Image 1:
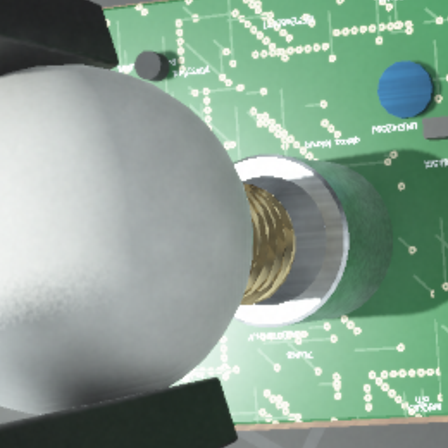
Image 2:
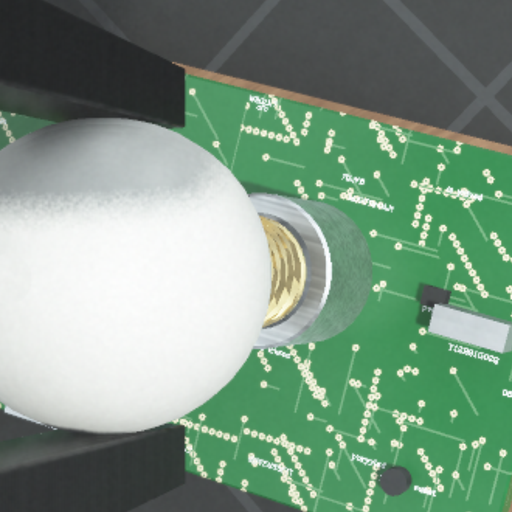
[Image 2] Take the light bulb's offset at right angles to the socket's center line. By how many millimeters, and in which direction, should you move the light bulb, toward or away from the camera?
2 mm away from the camera

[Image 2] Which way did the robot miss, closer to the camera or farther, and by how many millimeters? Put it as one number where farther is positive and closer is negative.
-2 mm
